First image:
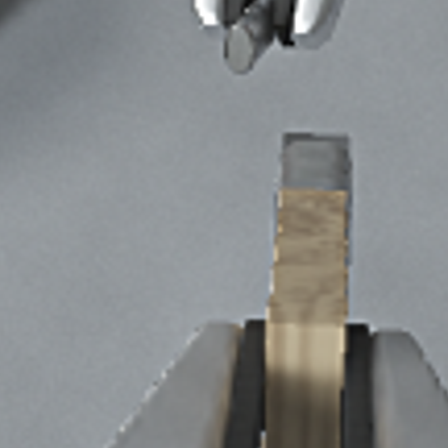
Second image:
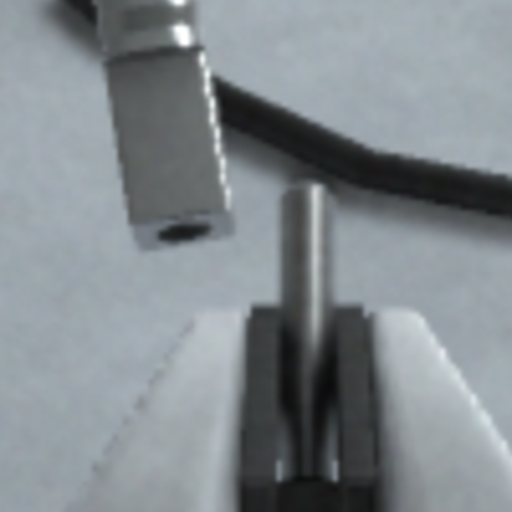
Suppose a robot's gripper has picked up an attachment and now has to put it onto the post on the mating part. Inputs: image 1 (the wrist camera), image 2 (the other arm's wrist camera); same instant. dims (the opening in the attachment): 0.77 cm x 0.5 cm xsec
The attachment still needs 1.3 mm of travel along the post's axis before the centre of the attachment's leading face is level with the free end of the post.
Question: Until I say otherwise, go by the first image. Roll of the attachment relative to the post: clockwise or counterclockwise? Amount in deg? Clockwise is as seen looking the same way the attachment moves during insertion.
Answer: 0 degrees

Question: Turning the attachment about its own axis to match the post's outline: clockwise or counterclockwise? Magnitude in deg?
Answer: 0 degrees
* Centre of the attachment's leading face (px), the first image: x=314, y=176
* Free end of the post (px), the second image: x=307, y=192
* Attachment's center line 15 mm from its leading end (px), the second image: x=157, y=73
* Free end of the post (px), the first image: x=239, y=50

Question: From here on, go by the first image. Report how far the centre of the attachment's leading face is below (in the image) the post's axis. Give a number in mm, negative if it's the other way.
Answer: +16.4

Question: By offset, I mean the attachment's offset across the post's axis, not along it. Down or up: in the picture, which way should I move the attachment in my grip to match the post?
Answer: up
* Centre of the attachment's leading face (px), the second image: x=184, y=232
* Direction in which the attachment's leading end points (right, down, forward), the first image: [0.00, -0.32, 0.95]
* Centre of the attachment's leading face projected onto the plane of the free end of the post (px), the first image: x=316, y=172

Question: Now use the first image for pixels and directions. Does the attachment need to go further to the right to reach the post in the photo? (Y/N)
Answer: N
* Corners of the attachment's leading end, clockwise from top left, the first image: x=282, y=131, x=351, y=135, x=346, y=219, x=278, y=216
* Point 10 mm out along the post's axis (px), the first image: x=221, y=72

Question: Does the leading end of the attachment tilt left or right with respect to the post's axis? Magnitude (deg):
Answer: 10 degrees left

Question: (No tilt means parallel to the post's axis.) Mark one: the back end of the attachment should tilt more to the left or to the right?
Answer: left

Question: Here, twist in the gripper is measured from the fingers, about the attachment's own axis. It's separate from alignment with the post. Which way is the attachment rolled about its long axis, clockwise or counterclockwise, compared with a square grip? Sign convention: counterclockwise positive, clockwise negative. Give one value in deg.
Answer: 0
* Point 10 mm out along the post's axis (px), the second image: x=307, y=78
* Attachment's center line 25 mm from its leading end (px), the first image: x=311, y=236
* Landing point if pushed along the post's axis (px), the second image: x=184, y=245

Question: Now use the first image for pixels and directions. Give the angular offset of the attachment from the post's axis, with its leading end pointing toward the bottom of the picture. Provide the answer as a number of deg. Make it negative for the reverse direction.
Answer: +4

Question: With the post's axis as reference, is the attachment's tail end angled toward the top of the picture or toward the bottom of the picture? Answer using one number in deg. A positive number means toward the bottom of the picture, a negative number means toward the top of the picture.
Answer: -4

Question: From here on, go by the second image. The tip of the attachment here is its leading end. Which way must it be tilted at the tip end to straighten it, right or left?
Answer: left

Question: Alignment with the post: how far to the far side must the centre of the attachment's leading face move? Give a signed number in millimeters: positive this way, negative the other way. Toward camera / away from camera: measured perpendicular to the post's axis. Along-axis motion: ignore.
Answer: -16.2
